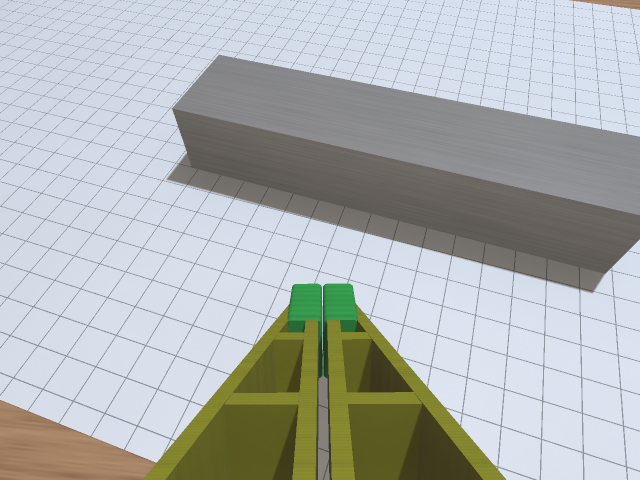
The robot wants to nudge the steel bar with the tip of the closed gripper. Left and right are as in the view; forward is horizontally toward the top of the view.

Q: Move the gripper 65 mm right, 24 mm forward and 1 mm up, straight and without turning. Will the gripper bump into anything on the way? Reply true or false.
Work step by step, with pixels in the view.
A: Path of the gripper's tip: (322, 310) to (526, 239)
Height above the table: 22 mm to 23 mm
Nothing is in the way.
Answer: false

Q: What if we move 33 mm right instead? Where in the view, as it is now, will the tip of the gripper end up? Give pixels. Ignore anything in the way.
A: (438, 309)

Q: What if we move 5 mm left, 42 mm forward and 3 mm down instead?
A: (306, 207)

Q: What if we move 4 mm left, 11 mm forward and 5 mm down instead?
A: (310, 287)
